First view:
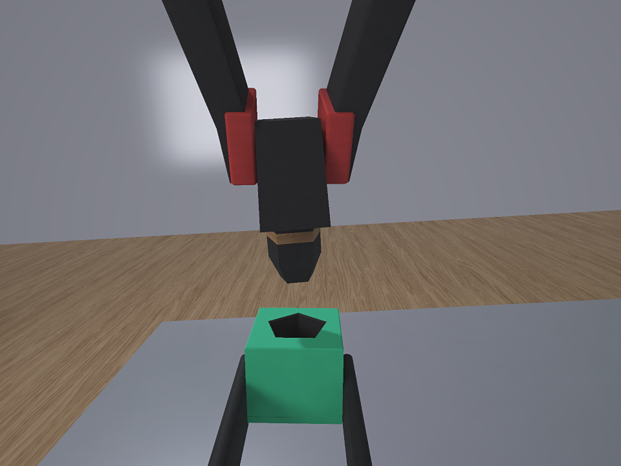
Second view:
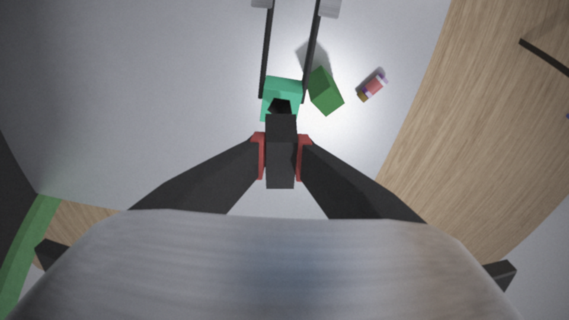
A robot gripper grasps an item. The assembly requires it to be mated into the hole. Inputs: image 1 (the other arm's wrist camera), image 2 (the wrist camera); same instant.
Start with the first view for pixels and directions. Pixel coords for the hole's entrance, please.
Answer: x=296, y=325
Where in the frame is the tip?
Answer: x=296, y=276
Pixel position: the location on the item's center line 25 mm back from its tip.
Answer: x=291, y=203
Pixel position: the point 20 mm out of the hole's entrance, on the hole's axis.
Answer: x=296, y=267
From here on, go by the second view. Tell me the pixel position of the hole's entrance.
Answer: x=280, y=108
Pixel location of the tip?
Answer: x=278, y=123
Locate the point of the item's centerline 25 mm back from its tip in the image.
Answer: x=279, y=142
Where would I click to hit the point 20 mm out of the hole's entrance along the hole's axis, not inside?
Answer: x=279, y=122
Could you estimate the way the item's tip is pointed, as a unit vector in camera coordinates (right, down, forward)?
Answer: [-0.04, -0.60, 0.80]
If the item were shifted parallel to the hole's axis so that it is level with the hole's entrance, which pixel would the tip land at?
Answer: x=279, y=112
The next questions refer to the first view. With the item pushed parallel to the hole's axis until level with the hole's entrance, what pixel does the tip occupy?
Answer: x=297, y=321
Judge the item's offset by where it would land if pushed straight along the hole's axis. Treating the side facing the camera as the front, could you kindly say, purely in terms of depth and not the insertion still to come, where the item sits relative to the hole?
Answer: Behind it
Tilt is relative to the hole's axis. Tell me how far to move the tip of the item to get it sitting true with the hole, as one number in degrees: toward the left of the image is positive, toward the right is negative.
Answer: 3°
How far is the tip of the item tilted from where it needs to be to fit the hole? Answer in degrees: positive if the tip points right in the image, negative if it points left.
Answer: +3°
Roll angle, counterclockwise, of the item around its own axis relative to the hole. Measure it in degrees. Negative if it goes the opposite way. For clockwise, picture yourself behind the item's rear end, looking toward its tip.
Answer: 6
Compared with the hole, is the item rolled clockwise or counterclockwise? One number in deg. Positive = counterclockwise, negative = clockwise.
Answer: 6
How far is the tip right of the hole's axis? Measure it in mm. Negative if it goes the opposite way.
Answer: 0
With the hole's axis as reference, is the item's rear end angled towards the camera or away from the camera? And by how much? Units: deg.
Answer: 5° towards
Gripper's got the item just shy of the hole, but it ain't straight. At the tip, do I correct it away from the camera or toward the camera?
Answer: Toward
